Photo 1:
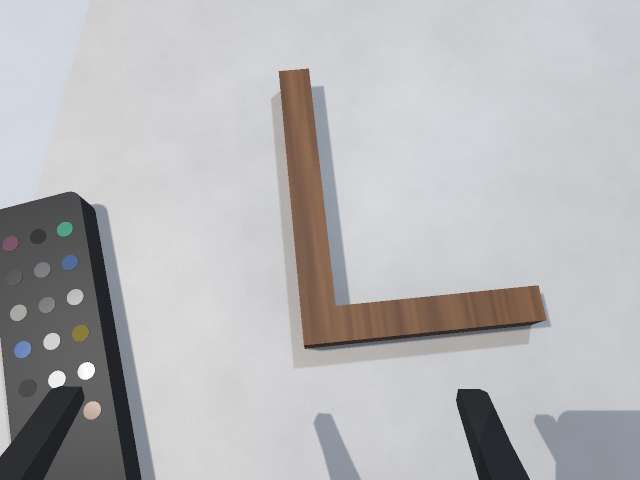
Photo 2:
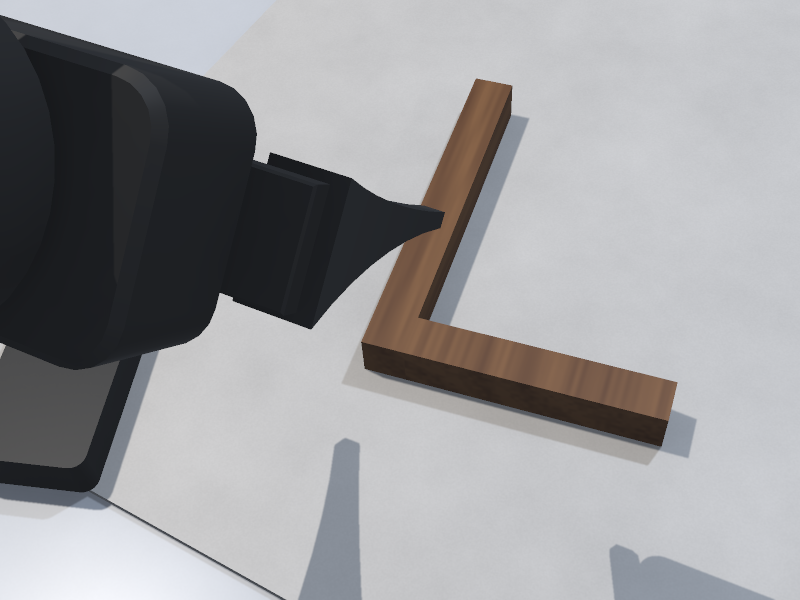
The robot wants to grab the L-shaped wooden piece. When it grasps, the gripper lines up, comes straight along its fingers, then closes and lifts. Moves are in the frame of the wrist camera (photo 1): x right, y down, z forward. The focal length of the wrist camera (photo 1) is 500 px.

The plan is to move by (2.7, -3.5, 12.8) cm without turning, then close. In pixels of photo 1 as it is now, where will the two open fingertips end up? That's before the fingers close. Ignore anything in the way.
(270, 234) and (439, 235)

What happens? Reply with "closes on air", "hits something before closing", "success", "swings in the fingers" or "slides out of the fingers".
success

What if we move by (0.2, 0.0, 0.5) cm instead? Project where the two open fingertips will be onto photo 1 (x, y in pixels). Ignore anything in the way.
(102, 385) and (458, 387)

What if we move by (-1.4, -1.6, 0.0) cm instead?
(16, 316) and (390, 318)
